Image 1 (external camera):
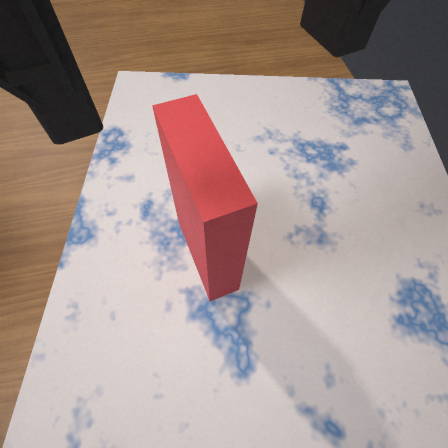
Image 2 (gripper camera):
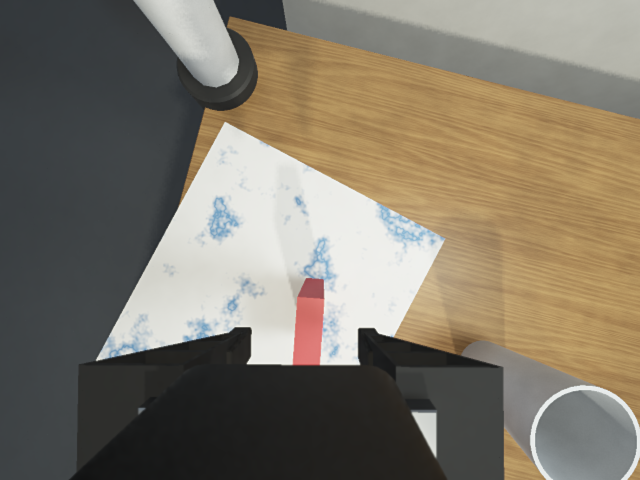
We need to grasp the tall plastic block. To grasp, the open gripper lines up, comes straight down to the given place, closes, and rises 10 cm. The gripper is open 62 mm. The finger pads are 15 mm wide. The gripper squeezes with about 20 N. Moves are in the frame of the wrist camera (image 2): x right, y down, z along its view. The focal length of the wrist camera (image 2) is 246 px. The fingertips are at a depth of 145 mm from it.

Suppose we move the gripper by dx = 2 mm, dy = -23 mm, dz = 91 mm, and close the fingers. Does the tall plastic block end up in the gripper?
Yes

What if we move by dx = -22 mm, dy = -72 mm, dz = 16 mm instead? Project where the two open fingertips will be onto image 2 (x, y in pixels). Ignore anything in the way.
[224, 222] and [319, 222]

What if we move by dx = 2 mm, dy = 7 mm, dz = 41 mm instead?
[269, 328] and [351, 329]
